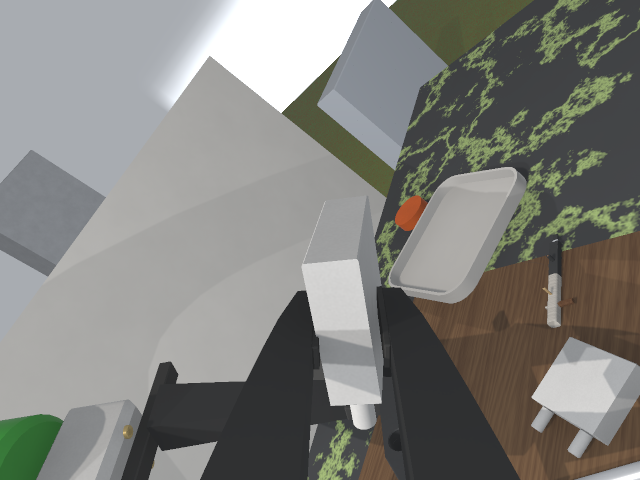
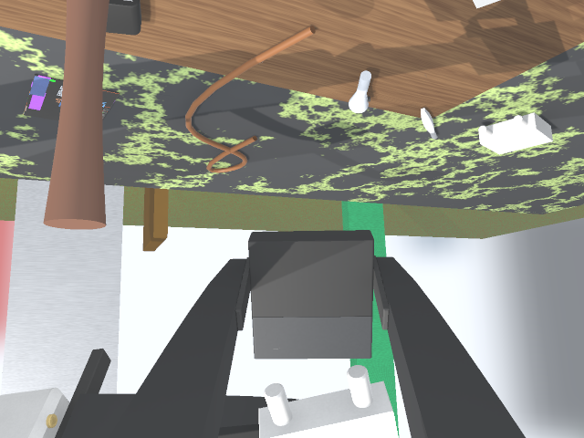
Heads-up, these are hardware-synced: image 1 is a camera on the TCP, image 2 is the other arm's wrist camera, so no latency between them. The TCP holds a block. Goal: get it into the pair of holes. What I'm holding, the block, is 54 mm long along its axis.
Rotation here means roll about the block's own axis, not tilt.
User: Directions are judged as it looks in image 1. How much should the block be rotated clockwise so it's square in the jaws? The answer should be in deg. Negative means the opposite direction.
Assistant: -6

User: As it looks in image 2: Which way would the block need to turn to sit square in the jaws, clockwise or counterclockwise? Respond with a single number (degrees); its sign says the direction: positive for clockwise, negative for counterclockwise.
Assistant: 6

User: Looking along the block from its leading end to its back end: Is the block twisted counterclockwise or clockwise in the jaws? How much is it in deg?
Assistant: Counterclockwise, 6°

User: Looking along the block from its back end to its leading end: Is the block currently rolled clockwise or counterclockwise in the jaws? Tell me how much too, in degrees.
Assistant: Clockwise, 6°
